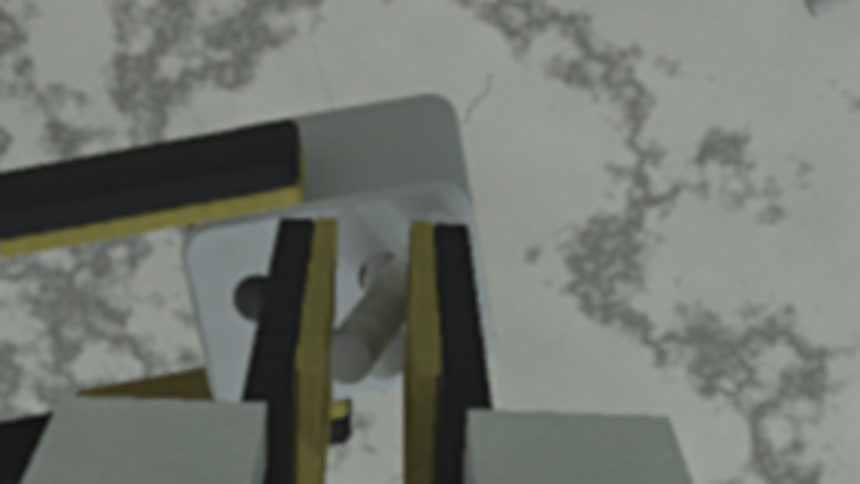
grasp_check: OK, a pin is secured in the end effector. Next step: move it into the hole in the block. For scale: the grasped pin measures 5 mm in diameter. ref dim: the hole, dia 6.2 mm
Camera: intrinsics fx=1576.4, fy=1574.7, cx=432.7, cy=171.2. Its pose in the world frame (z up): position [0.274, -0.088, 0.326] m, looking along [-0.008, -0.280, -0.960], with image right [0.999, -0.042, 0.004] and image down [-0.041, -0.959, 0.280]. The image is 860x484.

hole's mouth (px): [258, 298]
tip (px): [442, 230]
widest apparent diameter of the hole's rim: 52 px
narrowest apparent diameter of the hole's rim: 48 px
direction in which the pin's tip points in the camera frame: [0.23, -0.26, 0.94]
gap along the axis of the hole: 1 mm
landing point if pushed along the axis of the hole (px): [442, 228]

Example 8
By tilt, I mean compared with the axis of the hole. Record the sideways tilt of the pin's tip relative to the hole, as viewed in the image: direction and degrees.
Right, 15°

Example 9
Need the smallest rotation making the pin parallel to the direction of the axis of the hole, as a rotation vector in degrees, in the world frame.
[1, 14, 0]

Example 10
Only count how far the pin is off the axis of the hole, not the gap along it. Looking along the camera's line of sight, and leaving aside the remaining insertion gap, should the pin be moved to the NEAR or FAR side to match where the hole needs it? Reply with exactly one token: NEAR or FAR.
FAR

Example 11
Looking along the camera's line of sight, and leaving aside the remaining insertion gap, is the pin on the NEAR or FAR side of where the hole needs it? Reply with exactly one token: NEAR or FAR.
NEAR

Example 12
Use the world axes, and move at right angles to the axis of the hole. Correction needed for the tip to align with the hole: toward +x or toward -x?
-x

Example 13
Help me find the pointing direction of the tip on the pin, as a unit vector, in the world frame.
[0.23, -0.02, -0.97]

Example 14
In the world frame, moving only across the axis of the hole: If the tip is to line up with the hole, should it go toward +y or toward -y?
-y

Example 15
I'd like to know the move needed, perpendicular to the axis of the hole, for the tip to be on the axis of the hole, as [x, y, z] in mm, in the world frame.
[-22.3, -7.8, 0.4]
